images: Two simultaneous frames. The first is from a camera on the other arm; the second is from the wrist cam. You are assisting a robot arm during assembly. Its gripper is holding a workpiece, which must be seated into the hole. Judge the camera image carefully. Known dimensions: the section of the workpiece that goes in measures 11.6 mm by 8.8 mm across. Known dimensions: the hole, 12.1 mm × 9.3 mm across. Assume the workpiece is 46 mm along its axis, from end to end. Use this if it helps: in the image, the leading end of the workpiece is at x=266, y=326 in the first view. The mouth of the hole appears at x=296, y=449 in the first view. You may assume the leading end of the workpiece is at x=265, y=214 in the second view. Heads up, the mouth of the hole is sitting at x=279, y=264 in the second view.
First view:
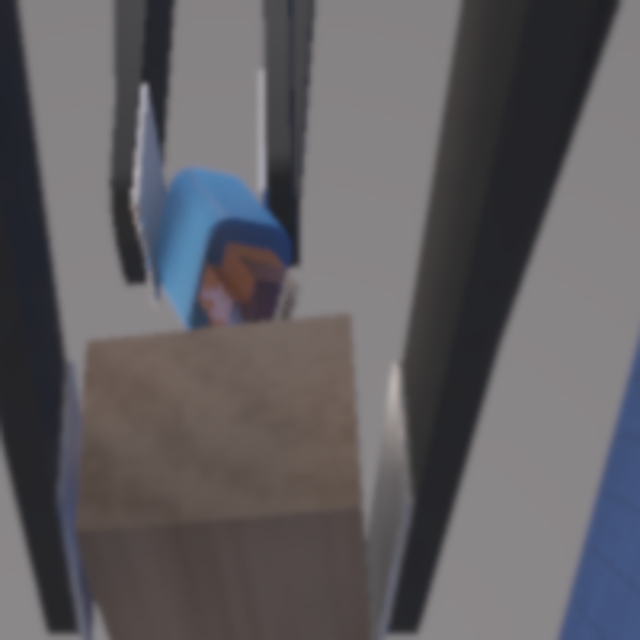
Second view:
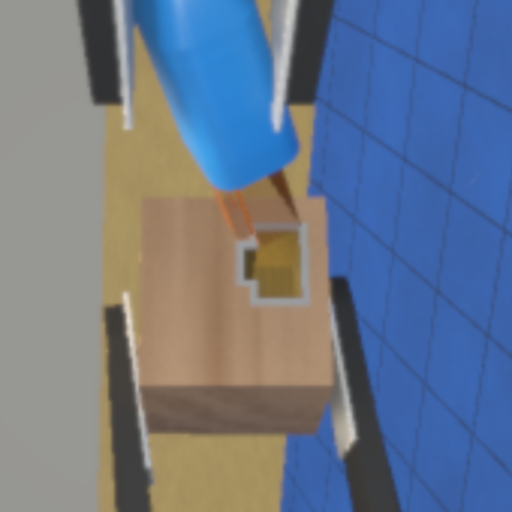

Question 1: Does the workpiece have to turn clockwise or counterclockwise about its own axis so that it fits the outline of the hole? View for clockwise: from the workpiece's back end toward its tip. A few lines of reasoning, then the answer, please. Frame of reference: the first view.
Across its tip, its midline runs from x=255, y=368 to x=277, y=283
Matched to the hole, that would run from x=272, y=367 to x=259, y=284
So it's rolled about 25° counterclockwise
So: clockwise
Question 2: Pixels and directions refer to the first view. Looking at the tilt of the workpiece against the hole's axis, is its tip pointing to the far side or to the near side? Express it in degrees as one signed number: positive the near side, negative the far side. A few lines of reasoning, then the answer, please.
Tip at x=266, y=326
30 mm back along its center line: x=215, y=252
If it were straight, that would be at x=264, y=183
The difference has a component of 55.7 px to the far side
At about 5.87 px/mm, that's 55.7 / 5.87 = 9.5 mm
Its back end leans asin(9.5 / 30) = 18° that way, so its tip points to the near side
So: 18
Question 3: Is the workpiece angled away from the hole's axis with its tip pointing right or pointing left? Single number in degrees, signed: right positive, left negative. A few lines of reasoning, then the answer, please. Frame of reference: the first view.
Tip at x=266, y=326
30 mm back along its center line: x=215, y=252
If it were straight, that would be at x=264, y=183
The difference has a component of 52.0 px left
At about 6.75 px/mm, that's 52.0 / 6.75 = 7.7 mm
Its back end leans asin(7.7 / 30) = 15° that way, so its tip points right
So: 15
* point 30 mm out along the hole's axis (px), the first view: x=291, y=287
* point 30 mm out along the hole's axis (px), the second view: x=293, y=179
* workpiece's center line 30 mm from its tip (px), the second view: x=210, y=59
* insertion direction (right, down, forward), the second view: [0.01, 0.38, 0.93]
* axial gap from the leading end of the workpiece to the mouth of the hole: 21.4 mm
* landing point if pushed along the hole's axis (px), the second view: x=257, y=271
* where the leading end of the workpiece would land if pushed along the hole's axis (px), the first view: x=267, y=444
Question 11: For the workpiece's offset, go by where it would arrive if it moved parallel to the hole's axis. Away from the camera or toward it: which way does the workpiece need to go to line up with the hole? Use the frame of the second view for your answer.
away
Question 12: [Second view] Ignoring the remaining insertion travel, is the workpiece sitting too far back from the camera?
No.
